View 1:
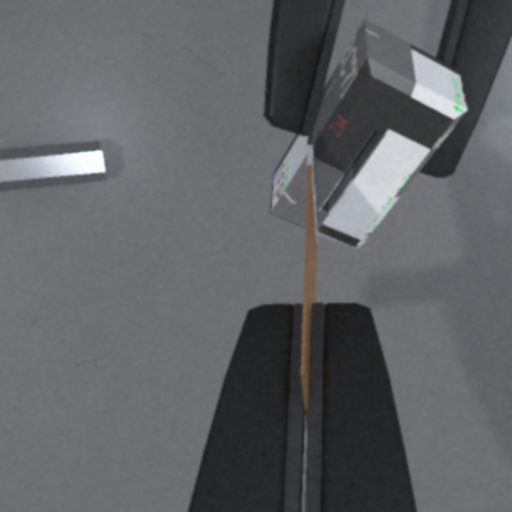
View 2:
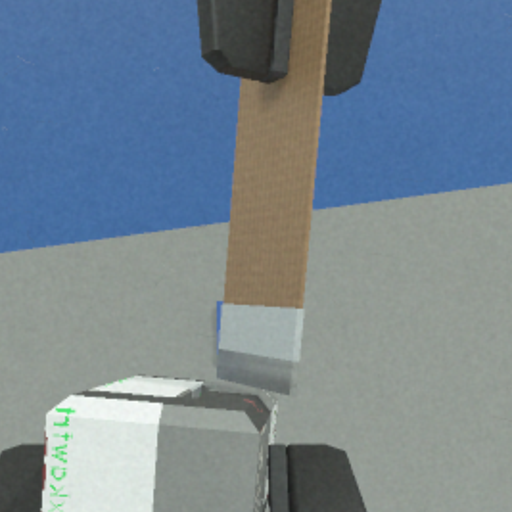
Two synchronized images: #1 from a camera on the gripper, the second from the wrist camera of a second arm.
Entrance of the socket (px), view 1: (350, 174)
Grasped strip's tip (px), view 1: (313, 177)
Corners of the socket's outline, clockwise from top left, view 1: (374, 131), (383, 135), (328, 213), (320, 210)
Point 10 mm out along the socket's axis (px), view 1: (351, 207)
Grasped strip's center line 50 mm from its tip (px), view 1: (308, 382)
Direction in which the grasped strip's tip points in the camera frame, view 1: [-0.02, -0.75, 0.66]
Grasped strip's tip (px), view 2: (253, 386)
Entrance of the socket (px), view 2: (198, 389)
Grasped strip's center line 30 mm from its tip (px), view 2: (274, 138)
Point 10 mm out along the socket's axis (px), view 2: (204, 307)
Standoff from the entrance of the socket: 0.7 mm
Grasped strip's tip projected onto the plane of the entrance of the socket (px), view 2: (252, 392)
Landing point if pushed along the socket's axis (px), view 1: (313, 175)
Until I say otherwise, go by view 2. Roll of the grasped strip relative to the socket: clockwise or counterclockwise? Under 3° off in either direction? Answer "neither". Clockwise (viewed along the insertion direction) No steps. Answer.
Counterclockwise
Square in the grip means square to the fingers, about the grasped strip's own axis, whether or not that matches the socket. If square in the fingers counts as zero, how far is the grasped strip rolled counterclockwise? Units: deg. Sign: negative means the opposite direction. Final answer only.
0
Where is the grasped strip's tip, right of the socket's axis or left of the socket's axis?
Right
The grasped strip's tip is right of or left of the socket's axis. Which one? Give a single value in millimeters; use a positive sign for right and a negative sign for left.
6.7
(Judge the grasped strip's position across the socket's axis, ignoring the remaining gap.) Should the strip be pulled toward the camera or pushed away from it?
pulled
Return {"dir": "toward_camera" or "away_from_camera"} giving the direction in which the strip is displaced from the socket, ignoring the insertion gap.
{"dir": "away_from_camera"}
